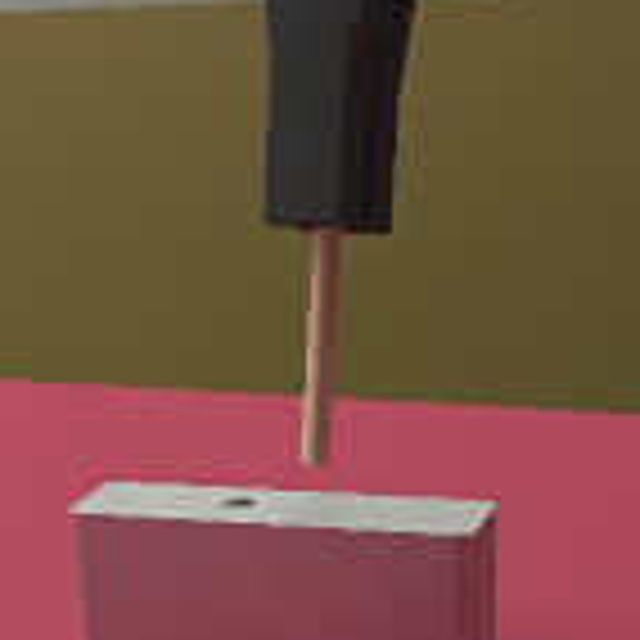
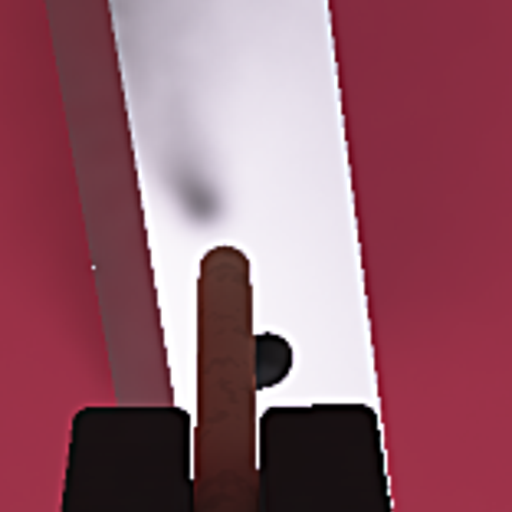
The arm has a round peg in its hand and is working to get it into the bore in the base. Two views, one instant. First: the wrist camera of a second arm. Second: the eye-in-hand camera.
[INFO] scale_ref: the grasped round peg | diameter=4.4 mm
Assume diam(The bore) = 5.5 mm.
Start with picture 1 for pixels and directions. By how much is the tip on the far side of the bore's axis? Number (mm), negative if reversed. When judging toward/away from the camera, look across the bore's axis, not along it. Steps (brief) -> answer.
Picture 1: tip at [314, 465], bore at [238, 503]
Picture 2: tip at [224, 269], bore at [263, 361]
Let g be the gap along the axis, d the offset away from picture 1's camera, and s the offset to the right in picture 1
s ≈ 12.7 mm
In picture 1 it looks 5.5 mm out along the axis: 0.96 g + 0.29 d - 0.01 s = 5.5
In picture 2 it looks 1.2 mm across the axis (right is positive): -1.0 d + 0.01 s = 1.2
Solving: g = 6.2 mm, d = -1.1 mm
Answer: -1.1
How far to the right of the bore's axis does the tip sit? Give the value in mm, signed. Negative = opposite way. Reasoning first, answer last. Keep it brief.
Tip at [314, 465], bore at [238, 503]
Gap along the axis ≈ 6.1 mm
Pushed straight in, it lands at [316, 501]
Its miss has a component of 77.3 px right
Scale that way ≈ 6.09 px/mm
Offset = 77.3 / 6.09 = 12.7 mm
Answer: 12.7
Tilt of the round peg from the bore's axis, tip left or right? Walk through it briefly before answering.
Tip at [314, 465]
30 mm back along its center line: [325, 277]
If it were straight, that would be at [307, 279]
The difference has a component of 19.4 px right
At about 6.33 px/mm, that's 19.4 / 6.33 = 3.1 mm
Its back end leans asin(3.1 / 30) = 6° that way, so its tip points left
Answer: Left
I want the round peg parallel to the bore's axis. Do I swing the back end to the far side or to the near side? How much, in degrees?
Near side, 12°
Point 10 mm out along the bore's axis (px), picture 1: [235, 444]
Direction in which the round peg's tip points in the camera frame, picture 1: [-0.05, 0.99, 0.15]
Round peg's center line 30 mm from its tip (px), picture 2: [225, 441]
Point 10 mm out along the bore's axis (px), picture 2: [294, 411]
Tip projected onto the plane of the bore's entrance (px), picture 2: [207, 242]
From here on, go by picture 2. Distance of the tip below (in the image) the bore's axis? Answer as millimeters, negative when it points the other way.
-11.8
